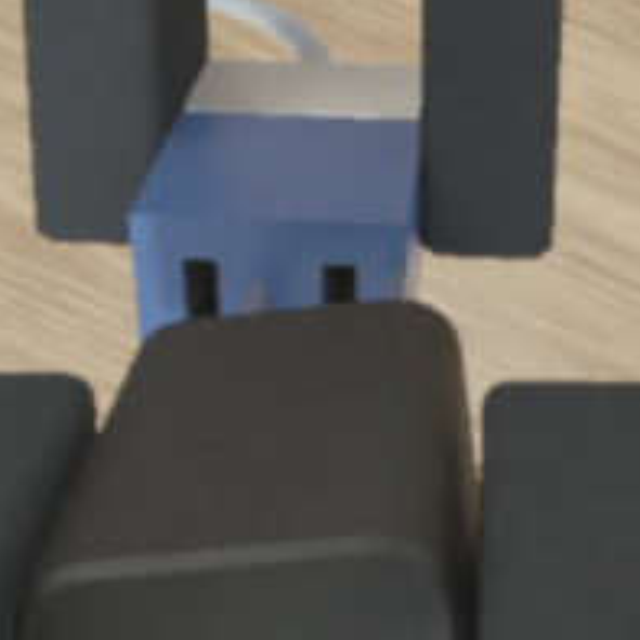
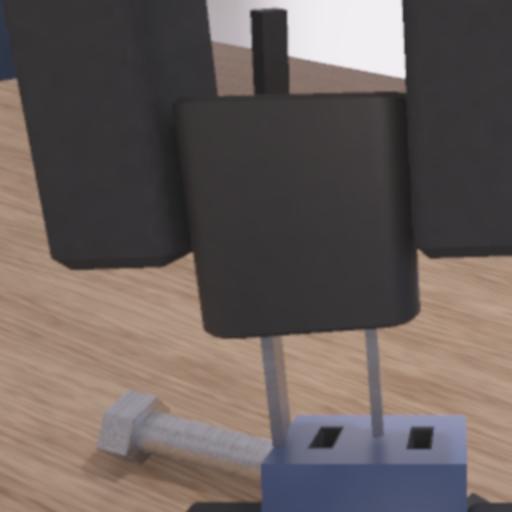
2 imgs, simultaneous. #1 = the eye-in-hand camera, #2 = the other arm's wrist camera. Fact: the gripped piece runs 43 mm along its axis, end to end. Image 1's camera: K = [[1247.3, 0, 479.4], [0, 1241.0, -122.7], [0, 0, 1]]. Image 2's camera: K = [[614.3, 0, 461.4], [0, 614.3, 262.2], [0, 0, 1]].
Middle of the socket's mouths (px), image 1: (271, 298)
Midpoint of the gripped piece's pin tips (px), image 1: (332, 306)
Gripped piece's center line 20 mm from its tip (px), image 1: (303, 448)
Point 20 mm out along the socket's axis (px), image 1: (220, 467)
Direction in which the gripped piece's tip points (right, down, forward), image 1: [-0.01, -0.20, 0.98]
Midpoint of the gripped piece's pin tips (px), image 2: (330, 431)
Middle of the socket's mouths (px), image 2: (373, 437)
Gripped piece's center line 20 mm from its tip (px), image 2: (317, 288)
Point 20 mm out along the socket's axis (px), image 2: (372, 290)
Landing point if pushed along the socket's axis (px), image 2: (330, 437)
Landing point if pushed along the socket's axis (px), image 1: (334, 300)
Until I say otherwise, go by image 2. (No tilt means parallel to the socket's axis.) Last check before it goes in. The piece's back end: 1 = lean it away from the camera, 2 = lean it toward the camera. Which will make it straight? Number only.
1
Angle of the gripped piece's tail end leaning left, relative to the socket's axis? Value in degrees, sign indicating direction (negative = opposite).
3
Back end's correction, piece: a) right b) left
a
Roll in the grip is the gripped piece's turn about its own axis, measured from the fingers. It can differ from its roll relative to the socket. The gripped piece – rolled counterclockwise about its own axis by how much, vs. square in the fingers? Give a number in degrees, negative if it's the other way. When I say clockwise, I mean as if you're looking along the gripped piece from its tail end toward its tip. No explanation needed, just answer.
7
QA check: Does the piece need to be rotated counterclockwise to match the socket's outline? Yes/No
No
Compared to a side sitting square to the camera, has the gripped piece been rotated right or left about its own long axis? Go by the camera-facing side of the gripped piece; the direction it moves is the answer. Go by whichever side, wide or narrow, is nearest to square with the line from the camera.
Left
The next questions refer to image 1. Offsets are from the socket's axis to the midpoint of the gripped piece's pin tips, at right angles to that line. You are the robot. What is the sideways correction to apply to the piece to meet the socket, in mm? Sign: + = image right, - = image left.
-5.6 mm
